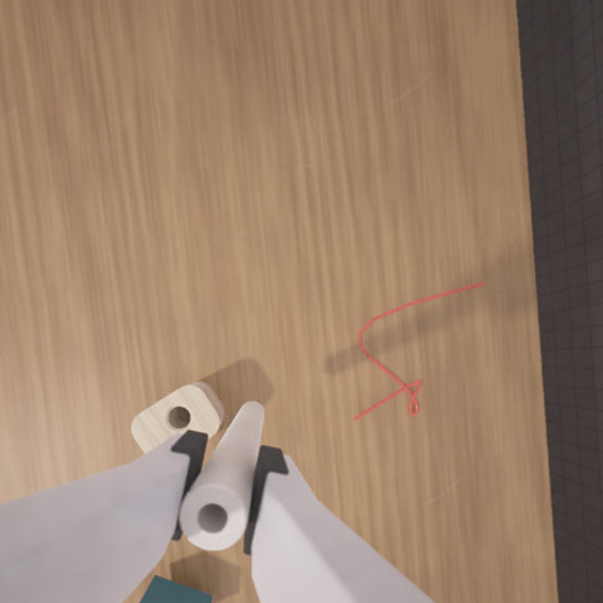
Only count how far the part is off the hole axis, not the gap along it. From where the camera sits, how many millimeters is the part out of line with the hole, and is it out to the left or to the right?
42.5 mm, to the right
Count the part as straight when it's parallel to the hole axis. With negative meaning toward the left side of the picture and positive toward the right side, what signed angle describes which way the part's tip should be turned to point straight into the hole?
-4°
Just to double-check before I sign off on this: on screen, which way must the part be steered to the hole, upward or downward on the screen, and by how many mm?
Downward, 5.6 mm
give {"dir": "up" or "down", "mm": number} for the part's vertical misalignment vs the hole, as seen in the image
{"dir": "up", "mm": 5.6}
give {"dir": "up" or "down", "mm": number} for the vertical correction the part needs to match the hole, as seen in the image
{"dir": "down", "mm": 5.6}
